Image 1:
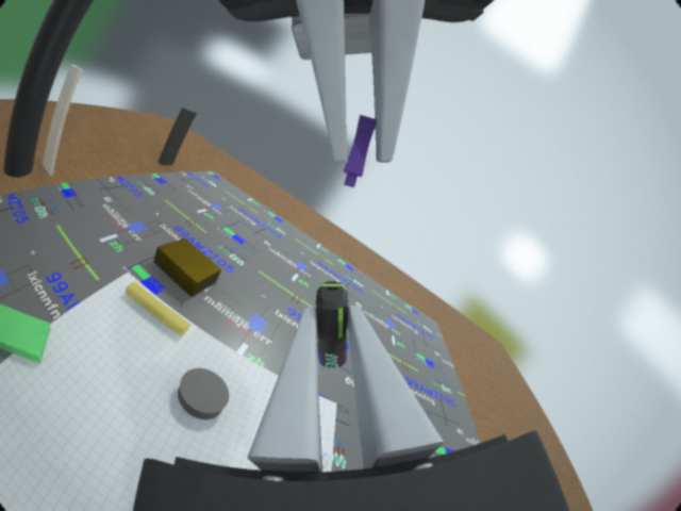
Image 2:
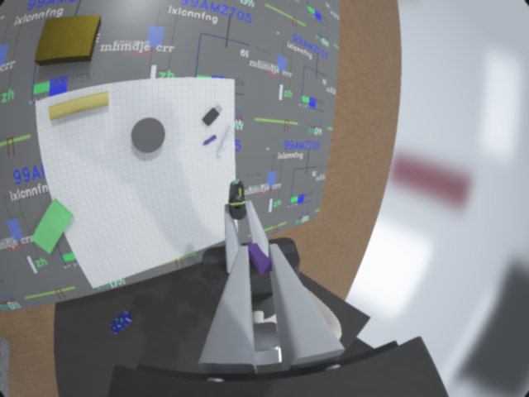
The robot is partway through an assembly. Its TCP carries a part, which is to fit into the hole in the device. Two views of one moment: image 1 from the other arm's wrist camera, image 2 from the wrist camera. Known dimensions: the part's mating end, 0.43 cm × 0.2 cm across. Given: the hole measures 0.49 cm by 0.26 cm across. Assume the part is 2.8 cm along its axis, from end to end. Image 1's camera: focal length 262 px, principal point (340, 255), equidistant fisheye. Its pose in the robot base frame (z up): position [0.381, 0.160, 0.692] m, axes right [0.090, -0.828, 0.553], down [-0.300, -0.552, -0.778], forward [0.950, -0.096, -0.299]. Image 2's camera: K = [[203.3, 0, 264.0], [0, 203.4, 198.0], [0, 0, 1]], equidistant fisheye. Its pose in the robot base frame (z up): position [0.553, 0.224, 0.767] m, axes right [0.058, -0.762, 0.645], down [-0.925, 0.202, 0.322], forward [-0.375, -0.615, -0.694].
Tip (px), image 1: (349, 186)
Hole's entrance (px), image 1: (332, 288)
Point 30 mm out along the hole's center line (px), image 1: (332, 221)
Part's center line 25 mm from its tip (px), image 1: (366, 126)
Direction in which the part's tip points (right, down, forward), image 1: [-0.27, 0.95, 0.14]
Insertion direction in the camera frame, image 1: [-0.01, 0.93, 0.36]
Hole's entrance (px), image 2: (237, 207)
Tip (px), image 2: (248, 245)
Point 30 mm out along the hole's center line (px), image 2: (237, 229)
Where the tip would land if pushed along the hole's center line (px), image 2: (245, 209)
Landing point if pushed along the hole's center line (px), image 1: (347, 291)
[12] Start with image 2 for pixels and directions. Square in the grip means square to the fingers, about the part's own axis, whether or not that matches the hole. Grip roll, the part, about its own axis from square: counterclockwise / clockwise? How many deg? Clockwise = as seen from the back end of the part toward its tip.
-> Can't tell exactly from this view: somewhere between 8° clockwise and 42° counterclockwise. A closer look or another angle would help.
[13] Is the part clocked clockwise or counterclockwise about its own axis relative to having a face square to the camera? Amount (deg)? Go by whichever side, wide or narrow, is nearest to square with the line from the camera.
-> Can't tell exactly from this view: probably between 63° clockwise and 14° clockwise. A closer look or another angle would help.
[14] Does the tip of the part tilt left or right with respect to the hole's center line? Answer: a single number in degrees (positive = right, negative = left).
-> -15
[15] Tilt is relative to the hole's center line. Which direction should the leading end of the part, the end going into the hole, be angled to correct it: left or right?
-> right
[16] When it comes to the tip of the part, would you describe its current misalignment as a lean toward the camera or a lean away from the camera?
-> Away
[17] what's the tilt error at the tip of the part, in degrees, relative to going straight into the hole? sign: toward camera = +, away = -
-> -13°
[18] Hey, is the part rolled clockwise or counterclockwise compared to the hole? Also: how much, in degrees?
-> Unclear from this view: somewhere between 28° clockwise and 21° counterclockwise. I'd look again from closer, or from another side.
